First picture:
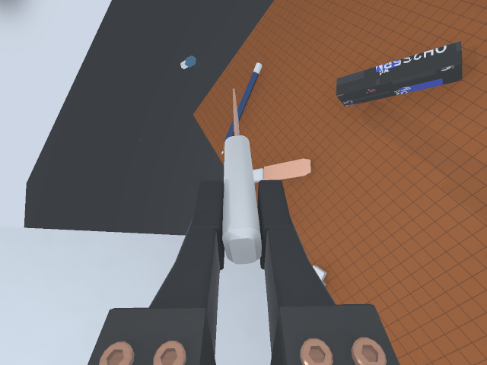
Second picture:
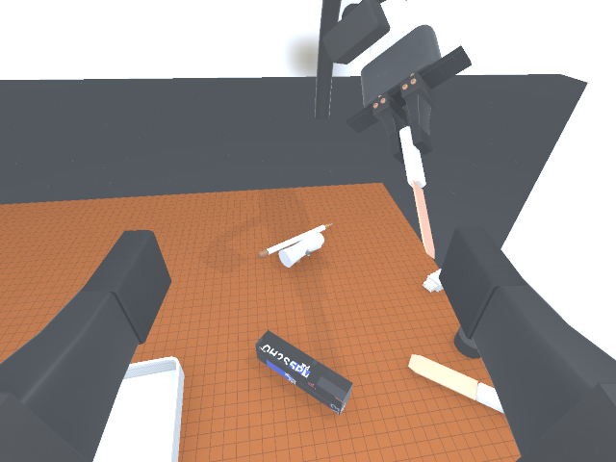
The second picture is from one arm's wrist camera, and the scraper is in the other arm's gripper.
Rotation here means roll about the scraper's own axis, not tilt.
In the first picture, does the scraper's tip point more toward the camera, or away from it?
Away

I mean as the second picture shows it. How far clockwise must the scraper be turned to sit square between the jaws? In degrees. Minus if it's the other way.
-6
